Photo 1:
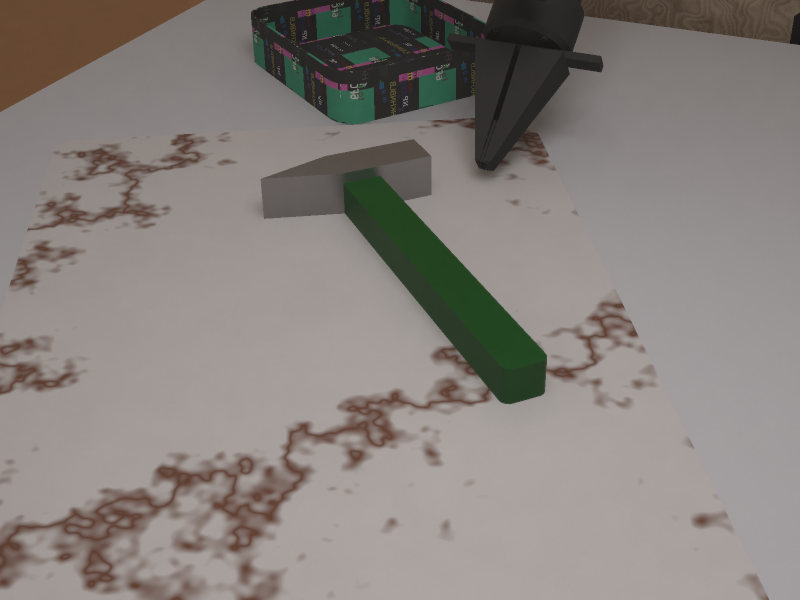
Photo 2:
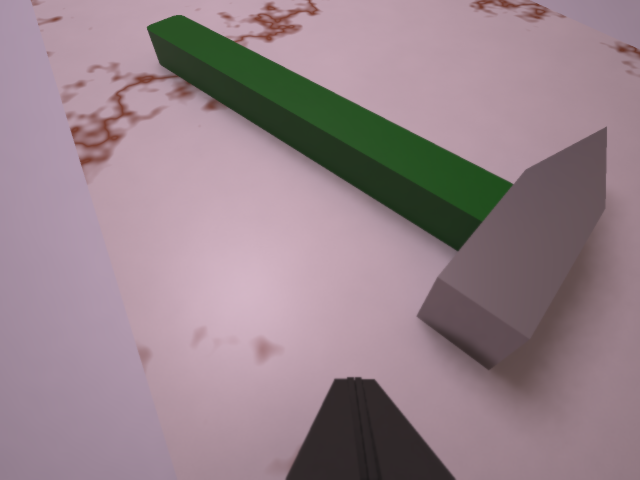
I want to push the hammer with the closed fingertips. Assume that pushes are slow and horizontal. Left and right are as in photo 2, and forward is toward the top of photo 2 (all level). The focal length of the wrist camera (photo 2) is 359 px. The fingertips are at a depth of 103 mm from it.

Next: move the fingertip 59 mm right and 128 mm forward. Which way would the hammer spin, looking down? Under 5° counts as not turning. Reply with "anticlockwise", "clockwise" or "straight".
clockwise
